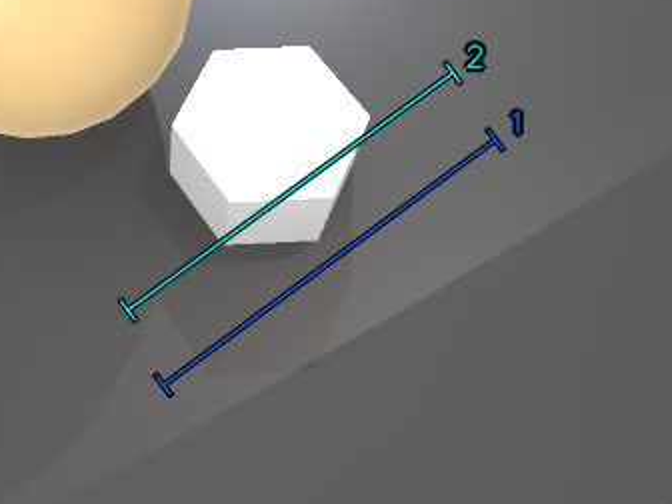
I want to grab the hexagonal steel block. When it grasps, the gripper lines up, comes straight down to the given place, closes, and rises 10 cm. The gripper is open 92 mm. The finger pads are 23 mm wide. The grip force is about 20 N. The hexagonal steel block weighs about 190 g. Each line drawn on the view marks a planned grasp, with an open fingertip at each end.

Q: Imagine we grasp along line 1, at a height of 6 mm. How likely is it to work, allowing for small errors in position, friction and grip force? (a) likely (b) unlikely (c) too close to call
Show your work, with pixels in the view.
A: Open fingertips: [163, 385] and [495, 139]
Way in: clear.
The fingers overlap it by 16 mm from their tips.
They only catch its edge, so the first finger pushes it aside.
Answer: b
